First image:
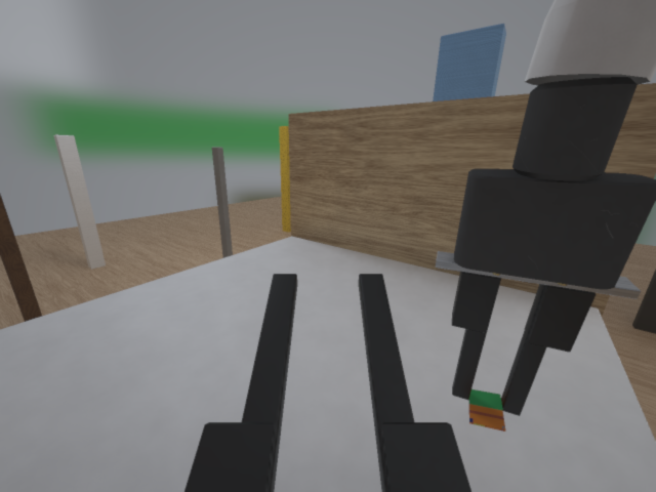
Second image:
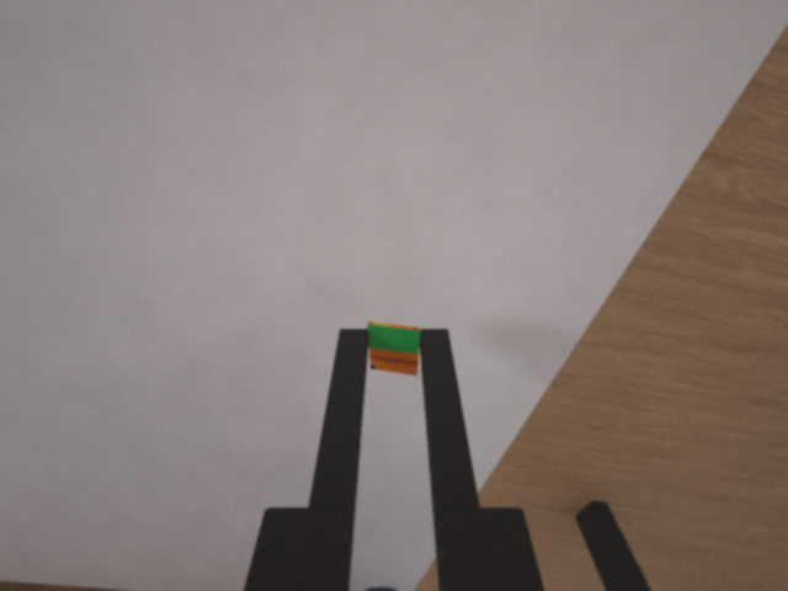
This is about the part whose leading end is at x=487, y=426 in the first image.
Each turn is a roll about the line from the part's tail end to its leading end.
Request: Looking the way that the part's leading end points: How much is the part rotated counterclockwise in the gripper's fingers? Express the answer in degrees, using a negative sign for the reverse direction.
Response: -10
